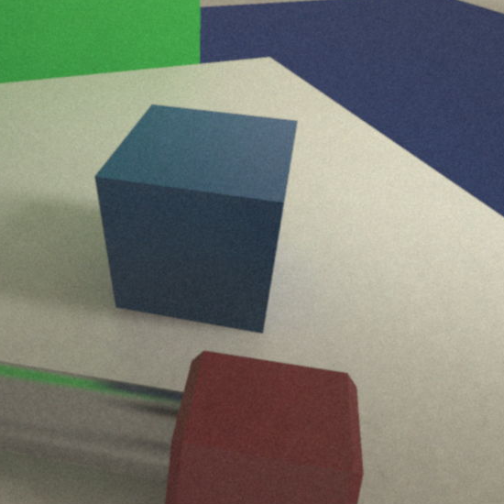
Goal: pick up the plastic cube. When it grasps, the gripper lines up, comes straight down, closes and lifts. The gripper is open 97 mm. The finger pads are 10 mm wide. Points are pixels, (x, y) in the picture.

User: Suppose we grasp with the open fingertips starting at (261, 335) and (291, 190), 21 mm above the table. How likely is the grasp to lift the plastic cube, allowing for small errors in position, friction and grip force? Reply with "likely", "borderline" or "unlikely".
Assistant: borderline
